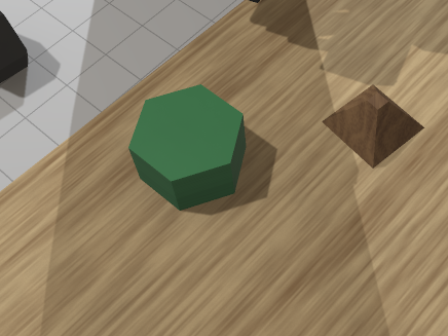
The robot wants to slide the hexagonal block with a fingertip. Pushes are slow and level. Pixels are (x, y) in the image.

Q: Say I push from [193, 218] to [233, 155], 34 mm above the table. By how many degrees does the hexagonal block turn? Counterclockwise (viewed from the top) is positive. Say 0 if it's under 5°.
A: 30
